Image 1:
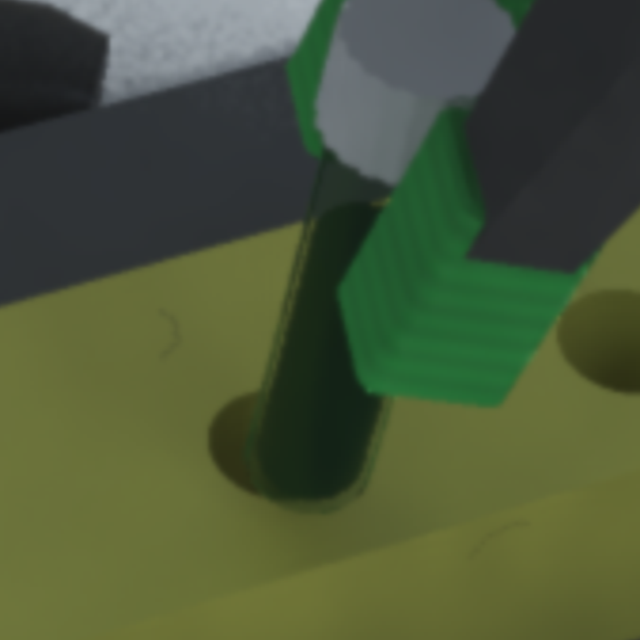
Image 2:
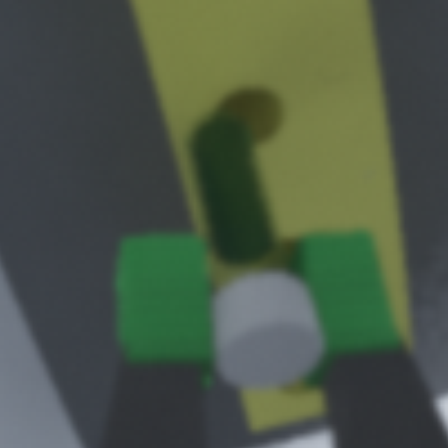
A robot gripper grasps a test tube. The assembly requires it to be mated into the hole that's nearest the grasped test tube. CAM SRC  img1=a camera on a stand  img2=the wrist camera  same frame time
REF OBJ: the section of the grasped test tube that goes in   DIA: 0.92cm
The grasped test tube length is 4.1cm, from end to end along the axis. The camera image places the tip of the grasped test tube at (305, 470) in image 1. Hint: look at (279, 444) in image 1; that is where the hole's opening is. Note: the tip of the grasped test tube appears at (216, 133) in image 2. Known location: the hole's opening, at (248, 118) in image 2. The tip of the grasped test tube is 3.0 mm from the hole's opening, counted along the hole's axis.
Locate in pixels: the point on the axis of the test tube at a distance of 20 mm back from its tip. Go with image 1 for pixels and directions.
(361, 273)

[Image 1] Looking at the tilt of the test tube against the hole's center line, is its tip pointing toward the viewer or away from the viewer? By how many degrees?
1° toward

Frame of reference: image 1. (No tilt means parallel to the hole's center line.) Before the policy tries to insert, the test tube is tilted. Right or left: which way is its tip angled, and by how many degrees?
Left, 2 degrees

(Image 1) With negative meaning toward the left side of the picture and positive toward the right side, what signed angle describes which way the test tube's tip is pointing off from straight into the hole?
-2°

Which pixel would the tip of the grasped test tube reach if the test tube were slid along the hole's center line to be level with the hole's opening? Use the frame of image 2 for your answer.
(213, 122)

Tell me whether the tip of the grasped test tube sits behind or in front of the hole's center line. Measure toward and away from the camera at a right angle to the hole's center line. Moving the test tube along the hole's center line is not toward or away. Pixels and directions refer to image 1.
In front

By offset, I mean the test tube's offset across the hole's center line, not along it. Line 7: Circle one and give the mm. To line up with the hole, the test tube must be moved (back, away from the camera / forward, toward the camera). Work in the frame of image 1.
Back, away from the camera, 4.6 mm

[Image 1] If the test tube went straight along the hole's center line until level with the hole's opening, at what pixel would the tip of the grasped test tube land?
(298, 497)

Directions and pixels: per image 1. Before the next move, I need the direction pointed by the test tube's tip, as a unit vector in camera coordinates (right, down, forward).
[-0.06, 0.59, 0.80]

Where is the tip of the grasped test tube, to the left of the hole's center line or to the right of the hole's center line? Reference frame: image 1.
Right

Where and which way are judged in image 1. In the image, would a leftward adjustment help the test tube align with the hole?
Yes

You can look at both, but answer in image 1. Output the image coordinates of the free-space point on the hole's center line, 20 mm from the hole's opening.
(322, 252)

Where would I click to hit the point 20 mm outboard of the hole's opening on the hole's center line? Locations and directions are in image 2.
(275, 204)

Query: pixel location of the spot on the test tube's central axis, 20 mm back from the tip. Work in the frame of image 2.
(240, 229)
